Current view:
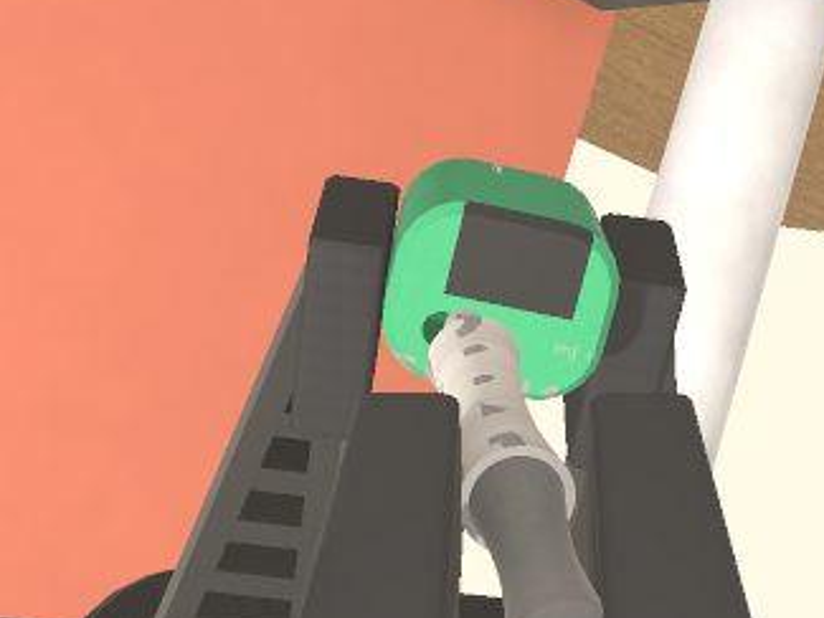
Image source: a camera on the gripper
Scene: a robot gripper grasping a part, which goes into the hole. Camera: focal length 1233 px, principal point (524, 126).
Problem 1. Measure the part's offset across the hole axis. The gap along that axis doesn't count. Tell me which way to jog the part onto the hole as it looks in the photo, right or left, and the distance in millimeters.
Left, 2 millimeters
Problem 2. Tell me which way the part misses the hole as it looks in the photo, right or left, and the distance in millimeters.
Right, 2 millimeters
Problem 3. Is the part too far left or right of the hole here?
right
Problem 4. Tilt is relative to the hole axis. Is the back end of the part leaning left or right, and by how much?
Right, 6°
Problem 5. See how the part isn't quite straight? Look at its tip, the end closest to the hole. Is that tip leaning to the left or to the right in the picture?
Left
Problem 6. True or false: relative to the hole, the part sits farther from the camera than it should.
False
